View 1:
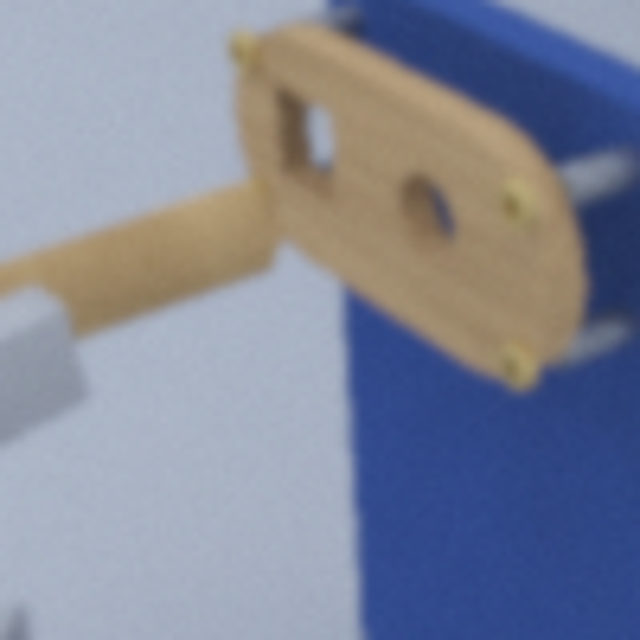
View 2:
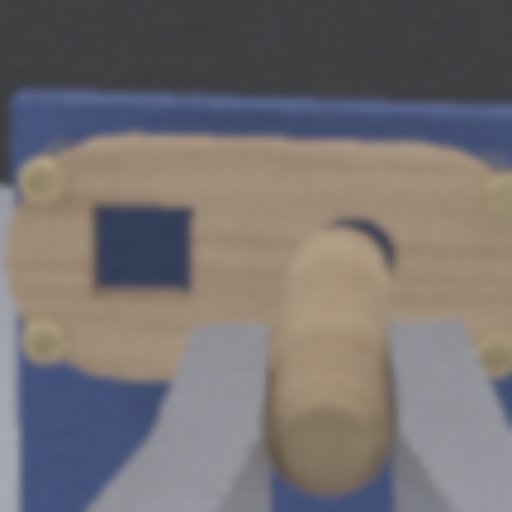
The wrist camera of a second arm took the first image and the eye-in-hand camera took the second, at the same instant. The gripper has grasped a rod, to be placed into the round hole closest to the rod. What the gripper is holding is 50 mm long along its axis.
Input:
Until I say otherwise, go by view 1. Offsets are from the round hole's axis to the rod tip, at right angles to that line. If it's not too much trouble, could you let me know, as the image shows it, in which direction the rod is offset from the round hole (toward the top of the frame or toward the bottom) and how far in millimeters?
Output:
Toward the top of the frame, 5.6 mm
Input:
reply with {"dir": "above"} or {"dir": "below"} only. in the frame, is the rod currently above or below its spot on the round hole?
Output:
{"dir": "above"}
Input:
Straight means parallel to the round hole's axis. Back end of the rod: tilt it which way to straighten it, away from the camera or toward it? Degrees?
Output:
Toward the camera, 3.2°
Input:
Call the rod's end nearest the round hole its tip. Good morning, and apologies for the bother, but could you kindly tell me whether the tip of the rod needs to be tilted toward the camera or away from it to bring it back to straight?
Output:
Away
